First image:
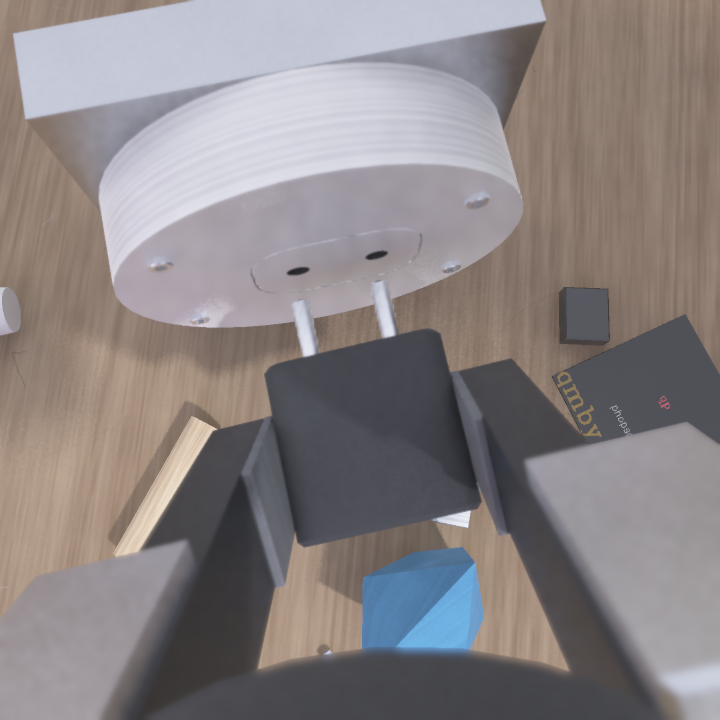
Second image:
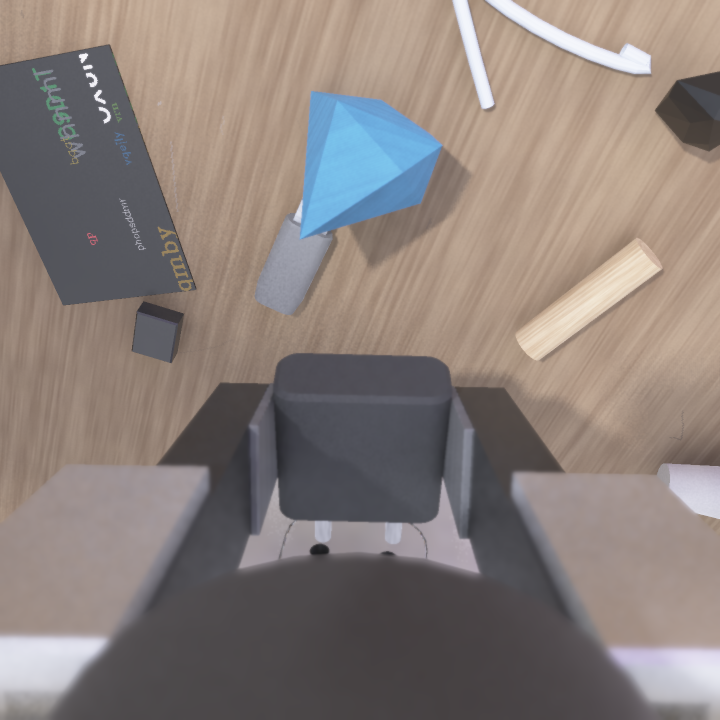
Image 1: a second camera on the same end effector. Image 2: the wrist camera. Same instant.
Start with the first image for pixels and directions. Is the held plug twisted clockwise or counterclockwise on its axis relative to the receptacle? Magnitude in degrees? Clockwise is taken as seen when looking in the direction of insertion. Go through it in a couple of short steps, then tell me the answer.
Across its tip, its midline runs from (291, 303) to (387, 280)
Matched to the receptacle, that would run from (290, 301) to (387, 281)
So it's rolled about 6° counterclockwise
Answer: counterclockwise, 6°
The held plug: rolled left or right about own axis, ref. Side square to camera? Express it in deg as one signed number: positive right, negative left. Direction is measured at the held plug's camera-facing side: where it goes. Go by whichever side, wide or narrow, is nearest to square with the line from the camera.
-4
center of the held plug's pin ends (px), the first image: (339, 291)
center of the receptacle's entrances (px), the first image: (337, 263)
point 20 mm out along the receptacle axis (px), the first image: (355, 343)
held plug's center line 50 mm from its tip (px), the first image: (385, 502)
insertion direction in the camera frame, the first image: [-0.21, -0.96, 0.20]
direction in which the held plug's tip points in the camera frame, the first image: [-0.21, -0.96, 0.20]
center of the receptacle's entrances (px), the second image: (353, 555)
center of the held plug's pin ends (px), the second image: (358, 538)
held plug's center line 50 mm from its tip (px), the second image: (362, 393)
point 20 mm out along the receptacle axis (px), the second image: (354, 504)
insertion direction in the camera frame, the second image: [-0.02, 0.82, 0.58]
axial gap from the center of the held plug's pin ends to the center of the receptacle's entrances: 6.9 mm
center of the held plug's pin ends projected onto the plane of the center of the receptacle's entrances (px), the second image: (357, 555)
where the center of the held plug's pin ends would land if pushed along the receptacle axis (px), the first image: (332, 264)
